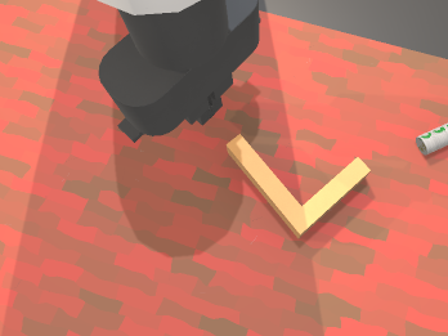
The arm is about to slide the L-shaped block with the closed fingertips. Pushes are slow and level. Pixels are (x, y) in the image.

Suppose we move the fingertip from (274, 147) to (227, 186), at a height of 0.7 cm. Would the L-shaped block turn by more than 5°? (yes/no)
yes
